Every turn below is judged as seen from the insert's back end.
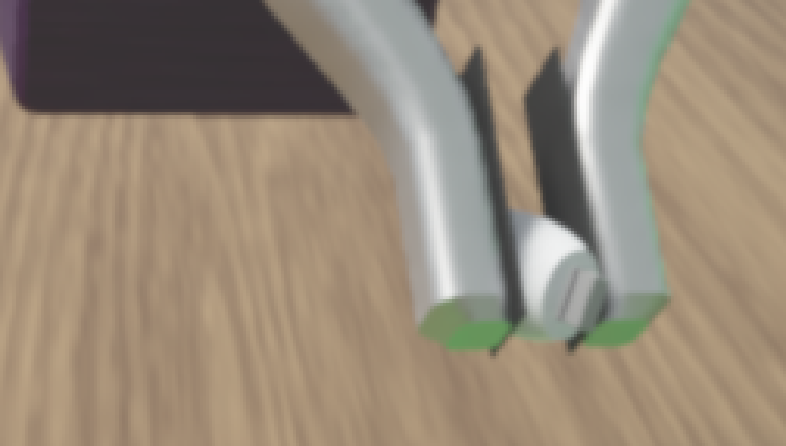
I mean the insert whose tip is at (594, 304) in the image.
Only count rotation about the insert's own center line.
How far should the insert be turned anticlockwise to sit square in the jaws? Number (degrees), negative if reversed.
-16
